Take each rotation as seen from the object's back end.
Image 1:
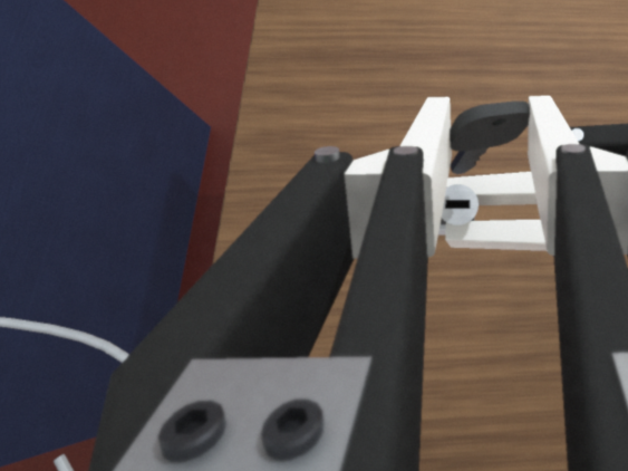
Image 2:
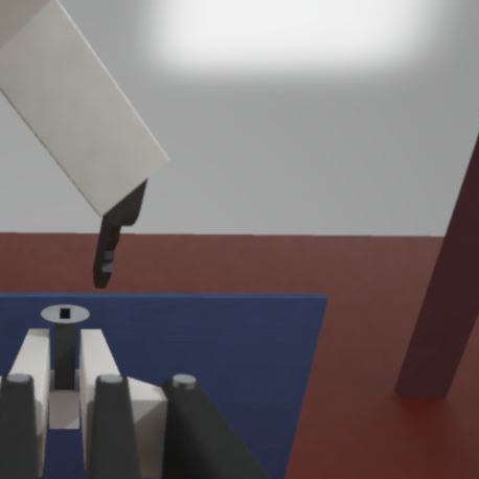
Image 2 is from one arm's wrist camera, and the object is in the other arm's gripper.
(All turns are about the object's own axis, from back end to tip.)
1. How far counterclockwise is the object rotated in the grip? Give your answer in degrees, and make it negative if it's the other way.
16
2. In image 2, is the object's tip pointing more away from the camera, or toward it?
away
